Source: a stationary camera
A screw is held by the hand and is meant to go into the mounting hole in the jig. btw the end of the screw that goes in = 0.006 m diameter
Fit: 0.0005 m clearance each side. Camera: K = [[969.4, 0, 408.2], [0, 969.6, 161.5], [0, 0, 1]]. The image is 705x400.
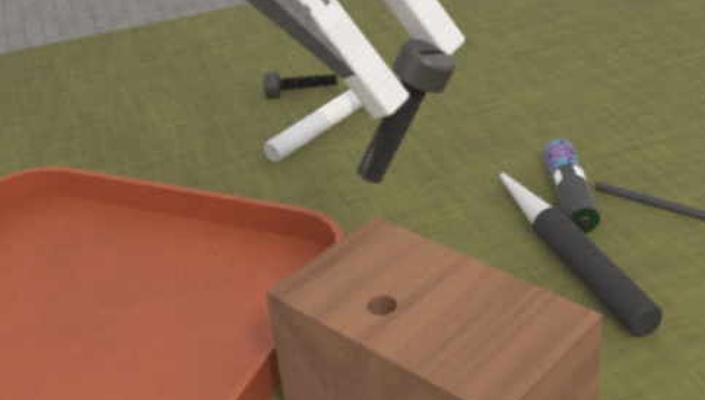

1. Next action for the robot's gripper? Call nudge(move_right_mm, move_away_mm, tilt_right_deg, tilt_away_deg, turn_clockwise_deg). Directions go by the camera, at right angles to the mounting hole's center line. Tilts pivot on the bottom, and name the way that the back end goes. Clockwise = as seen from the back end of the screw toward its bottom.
nudge(0.0, 0.0, -29, -1, 0)
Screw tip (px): [368, 175]
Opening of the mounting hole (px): [382, 305]
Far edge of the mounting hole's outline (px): [381, 295]
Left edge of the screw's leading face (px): [356, 171]
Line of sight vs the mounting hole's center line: 51 degrees
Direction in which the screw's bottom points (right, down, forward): [-0.42, 0.80, 0.42]
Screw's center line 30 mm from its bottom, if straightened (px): [355, 43]
